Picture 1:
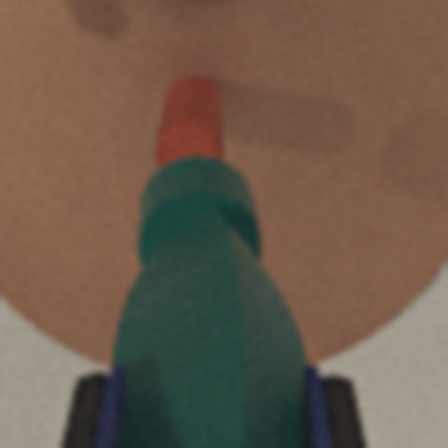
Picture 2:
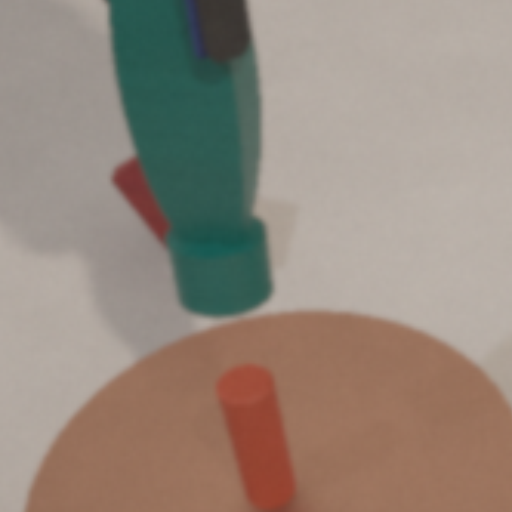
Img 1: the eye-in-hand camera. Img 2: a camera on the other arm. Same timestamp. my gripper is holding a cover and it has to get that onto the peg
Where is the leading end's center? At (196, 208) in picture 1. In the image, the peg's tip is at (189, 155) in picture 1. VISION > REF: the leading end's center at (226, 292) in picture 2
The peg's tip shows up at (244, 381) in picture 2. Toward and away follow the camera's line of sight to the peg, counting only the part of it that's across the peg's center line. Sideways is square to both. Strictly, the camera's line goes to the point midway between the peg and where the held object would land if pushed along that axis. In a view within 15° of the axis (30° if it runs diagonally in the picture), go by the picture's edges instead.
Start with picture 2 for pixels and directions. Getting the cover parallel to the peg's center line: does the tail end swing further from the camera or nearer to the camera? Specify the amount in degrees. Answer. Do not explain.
Nearer, 6 degrees

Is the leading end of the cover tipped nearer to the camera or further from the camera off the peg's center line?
Nearer

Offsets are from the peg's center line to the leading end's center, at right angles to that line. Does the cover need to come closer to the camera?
Yes.

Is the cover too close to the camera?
No.

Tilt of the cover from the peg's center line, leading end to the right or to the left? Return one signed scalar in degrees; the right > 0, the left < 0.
-3

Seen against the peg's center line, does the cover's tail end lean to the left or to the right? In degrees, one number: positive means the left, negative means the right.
-3

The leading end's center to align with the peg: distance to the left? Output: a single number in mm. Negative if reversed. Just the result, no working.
0.6
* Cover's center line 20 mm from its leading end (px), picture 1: (203, 286)
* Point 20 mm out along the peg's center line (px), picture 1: (185, 202)
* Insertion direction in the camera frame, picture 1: [0.01, -0.29, 0.96]
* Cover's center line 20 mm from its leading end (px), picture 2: (207, 178)
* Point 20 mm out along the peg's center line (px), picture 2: (221, 291)
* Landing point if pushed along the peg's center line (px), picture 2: (246, 372)
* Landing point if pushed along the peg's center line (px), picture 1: (199, 165)
